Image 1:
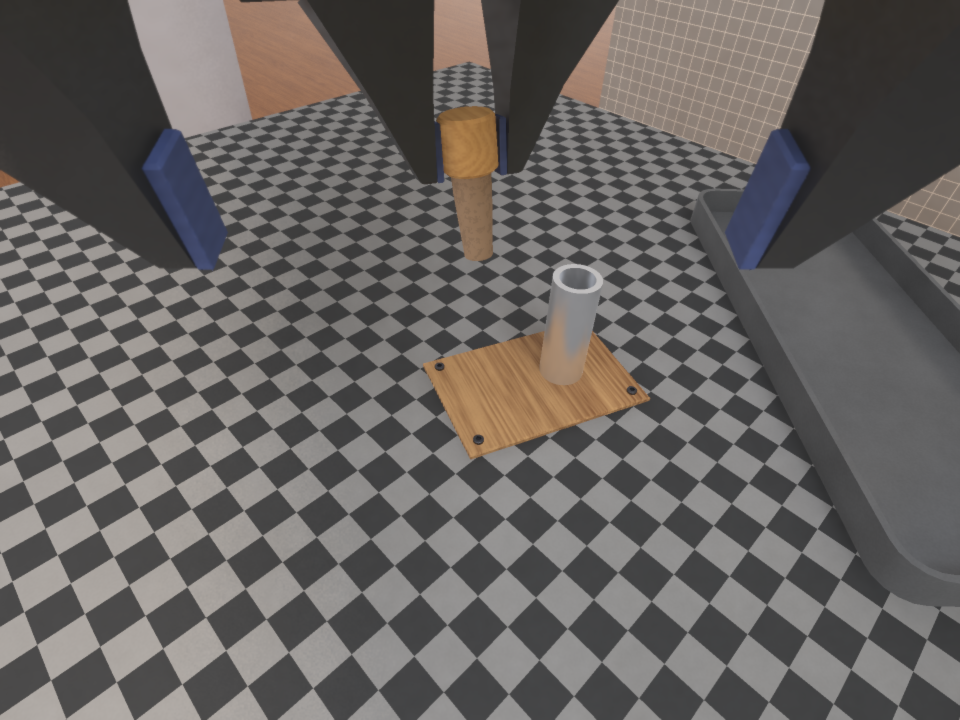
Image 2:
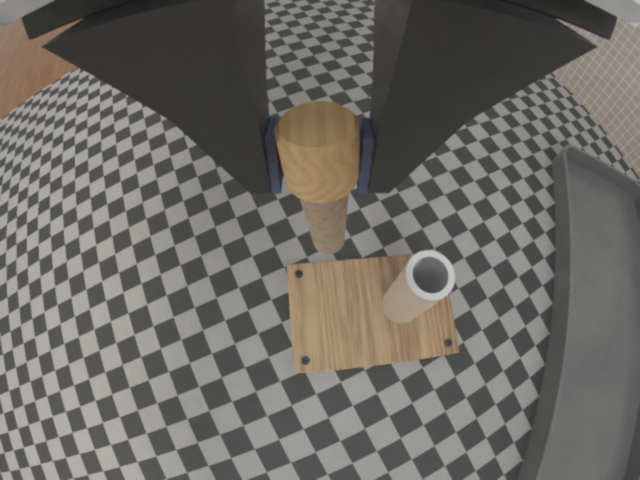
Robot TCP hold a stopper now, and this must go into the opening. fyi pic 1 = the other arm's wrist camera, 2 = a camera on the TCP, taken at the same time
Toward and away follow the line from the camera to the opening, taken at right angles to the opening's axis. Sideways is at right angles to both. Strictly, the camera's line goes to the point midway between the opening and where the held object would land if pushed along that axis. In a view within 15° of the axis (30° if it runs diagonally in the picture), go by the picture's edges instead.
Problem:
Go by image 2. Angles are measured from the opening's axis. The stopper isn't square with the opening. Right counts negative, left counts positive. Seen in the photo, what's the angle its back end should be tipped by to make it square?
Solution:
-8°
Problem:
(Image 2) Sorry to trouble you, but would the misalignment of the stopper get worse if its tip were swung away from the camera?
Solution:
No
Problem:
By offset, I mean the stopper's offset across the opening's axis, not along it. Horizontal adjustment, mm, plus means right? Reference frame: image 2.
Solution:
35.0 mm
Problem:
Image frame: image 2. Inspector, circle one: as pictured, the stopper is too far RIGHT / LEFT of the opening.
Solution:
Left
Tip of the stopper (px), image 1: (478, 254)
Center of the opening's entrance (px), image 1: (577, 278)
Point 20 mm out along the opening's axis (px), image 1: (586, 229)
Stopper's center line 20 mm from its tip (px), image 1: (473, 197)
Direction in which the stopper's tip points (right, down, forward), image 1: [0.09, 0.79, 0.61]
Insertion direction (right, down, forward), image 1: [-0.03, 0.72, 0.70]
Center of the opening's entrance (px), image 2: (430, 274)
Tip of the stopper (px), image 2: (328, 240)
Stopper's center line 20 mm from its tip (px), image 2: (324, 200)
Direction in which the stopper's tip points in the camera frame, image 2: [0.08, 0.50, 0.86]
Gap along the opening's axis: 11.6 mm
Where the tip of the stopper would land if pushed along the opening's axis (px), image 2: (327, 253)
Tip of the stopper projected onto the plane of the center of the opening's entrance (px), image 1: (477, 282)
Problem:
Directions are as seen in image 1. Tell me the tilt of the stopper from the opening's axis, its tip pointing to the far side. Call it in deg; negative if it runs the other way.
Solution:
-5
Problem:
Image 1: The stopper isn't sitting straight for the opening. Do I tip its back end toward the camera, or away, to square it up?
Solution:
Toward
